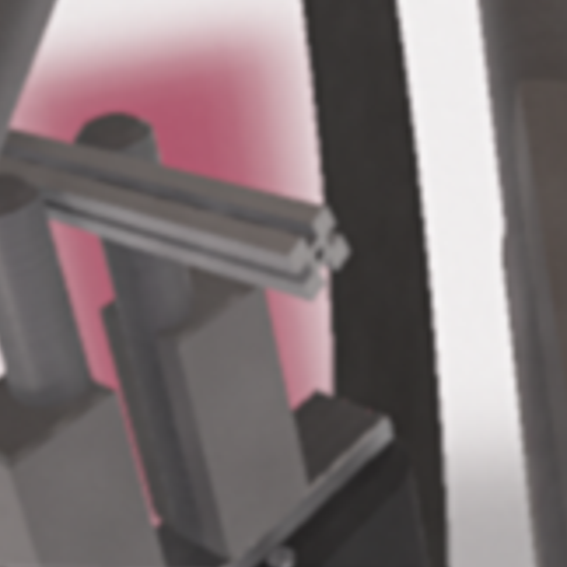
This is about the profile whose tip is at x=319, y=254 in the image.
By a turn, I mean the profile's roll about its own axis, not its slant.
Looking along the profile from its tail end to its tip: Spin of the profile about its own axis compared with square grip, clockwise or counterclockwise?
clockwise
